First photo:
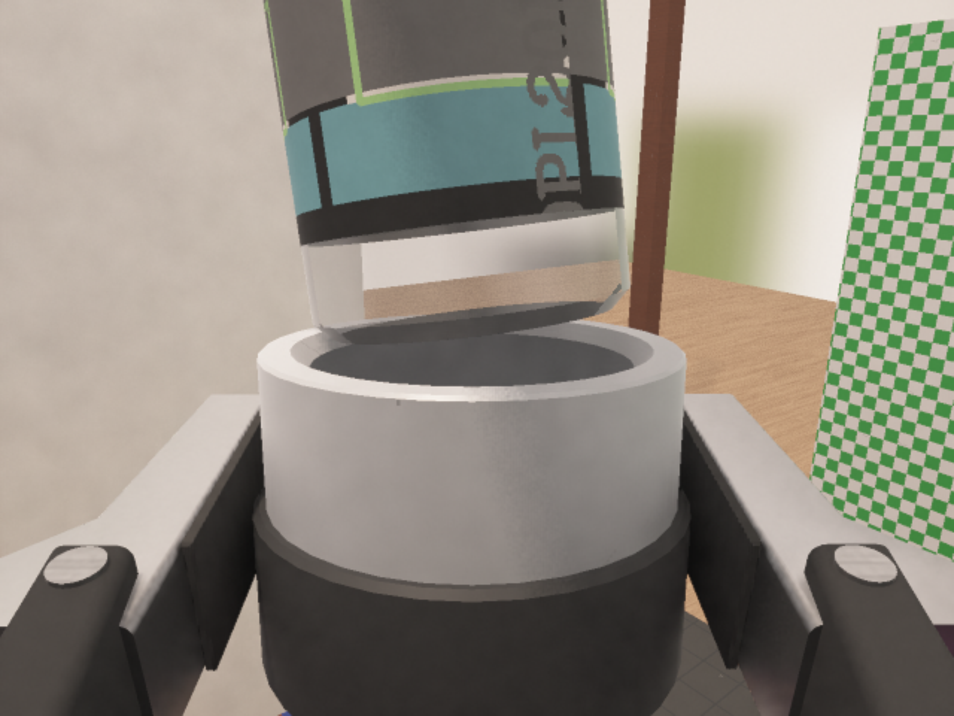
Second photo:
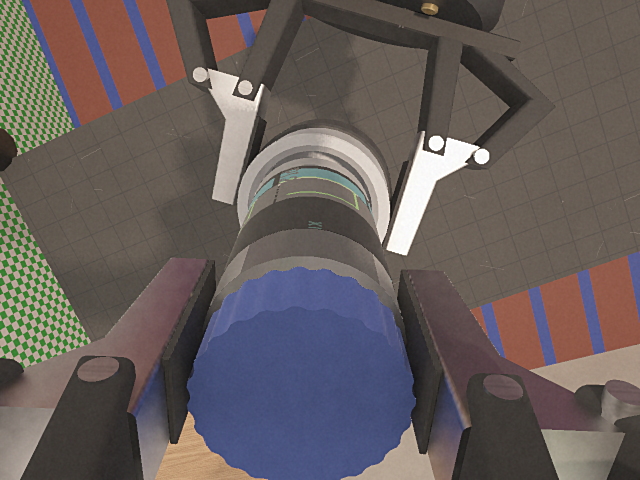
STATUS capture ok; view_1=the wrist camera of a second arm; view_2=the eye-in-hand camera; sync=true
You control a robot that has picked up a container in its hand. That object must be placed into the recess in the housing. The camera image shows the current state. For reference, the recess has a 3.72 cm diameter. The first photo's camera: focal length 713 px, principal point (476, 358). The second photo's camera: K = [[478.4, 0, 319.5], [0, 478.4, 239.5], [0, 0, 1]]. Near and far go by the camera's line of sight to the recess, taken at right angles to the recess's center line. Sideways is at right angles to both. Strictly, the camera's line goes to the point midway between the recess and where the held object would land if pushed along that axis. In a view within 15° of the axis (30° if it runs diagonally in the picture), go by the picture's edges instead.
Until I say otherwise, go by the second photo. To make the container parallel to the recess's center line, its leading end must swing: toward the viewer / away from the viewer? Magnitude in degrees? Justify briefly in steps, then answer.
If it were straight, the container would be seen about 17° from end-on
It's seen about 20° from end-on
Its rear end leans 20 - 17 = 3° away from the viewer, so its leading end points toward the viewer
Final answer: Away, 3°
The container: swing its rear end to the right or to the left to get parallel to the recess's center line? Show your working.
Leading end at (310, 214)
50 mm back along its center line: (306, 296)
If it were straight, that would be at (282, 277)
The difference has a component of 29.4 px to the right
At about 4.76 px/mm, that's 29.4 / 4.76 = 6.2 mm
Its rear end leans asin(6.2 / 50) = 7° that way, so its leading end points to the left
Final answer: Left
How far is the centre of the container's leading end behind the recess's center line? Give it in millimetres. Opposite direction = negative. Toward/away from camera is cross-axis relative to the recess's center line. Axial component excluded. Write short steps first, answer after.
The second photo: leading end at (310, 214), recess at (312, 211)
The first photo: leading end at (473, 320), recess at (472, 343)
Let g be the gap along the axis, d the offset away from the second photo's camera, and s the offset to the right in the second photo
s ≈ -0.1 mm
In the second photo it looks 0.8 mm out along the axis: 0.29 g + 0.96 d = 0.8
In the first photo it looks 2.7 mm out along the axis: 0.98 g + 0.18 d + 0.03 s = 2.7
Solving: g = 2.8 mm, d = 0.0 mm
Final answer: 0.0
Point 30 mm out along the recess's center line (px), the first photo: (472, 70)
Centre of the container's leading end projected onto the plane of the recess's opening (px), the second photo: (311, 211)
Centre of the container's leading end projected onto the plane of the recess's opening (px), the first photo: (473, 343)
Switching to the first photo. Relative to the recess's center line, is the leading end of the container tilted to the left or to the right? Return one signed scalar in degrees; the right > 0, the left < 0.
7
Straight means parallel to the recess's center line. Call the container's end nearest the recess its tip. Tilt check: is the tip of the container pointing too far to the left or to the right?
right
